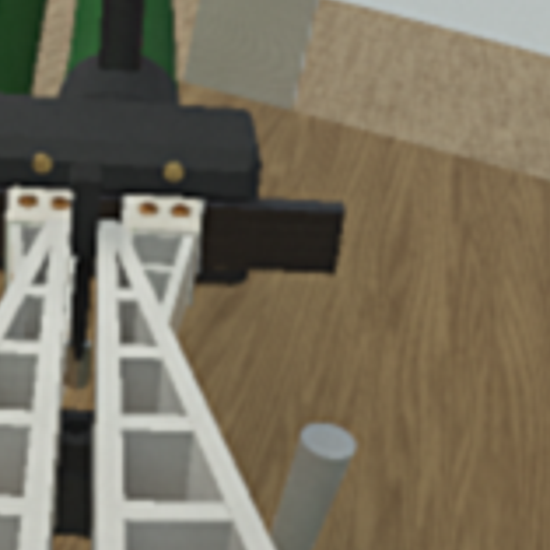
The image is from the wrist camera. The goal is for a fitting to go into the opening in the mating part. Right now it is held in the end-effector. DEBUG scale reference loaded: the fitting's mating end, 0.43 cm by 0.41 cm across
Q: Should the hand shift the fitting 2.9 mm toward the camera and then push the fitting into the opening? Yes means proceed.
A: No. That move goes the wrong way. Roll the fitting 5.6° clockwise, as seen from its rear end. Shift the fitting 2.9 mm away from the camera. Then slide it straight in.
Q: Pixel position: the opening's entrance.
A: (75, 426)
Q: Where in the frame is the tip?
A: (76, 383)
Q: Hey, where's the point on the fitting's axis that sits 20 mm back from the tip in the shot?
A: (81, 278)
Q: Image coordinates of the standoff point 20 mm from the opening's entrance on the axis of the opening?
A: (79, 330)
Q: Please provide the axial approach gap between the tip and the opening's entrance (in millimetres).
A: 11.4
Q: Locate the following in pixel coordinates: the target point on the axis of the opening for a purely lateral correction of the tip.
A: (78, 373)
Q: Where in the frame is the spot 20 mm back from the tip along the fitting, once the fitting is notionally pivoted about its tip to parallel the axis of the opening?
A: (80, 278)
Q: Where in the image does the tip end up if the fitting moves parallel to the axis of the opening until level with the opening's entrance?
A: (74, 436)
